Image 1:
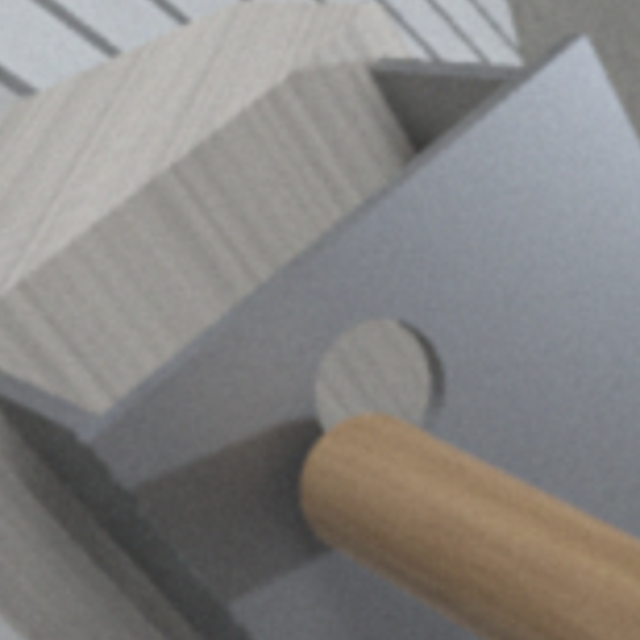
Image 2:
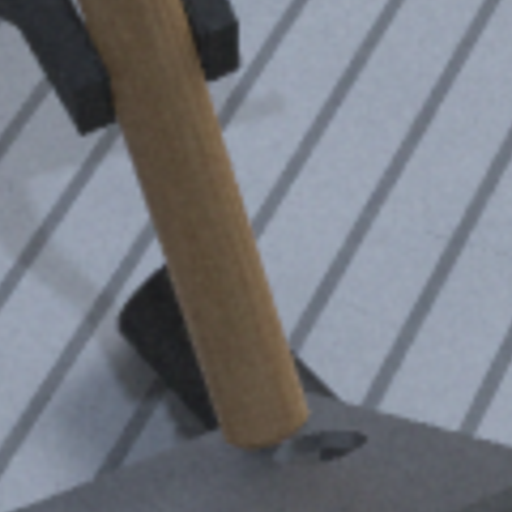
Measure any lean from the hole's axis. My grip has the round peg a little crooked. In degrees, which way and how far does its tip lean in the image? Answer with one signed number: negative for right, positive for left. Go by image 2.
-6°
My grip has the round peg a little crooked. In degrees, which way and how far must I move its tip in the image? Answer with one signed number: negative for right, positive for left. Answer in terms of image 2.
6°
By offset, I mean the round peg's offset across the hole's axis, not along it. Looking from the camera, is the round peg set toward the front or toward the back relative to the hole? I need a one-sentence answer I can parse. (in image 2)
It is set toward the back.
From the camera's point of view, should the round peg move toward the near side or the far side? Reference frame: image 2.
Toward the near side.
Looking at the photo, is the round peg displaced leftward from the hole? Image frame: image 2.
Yes
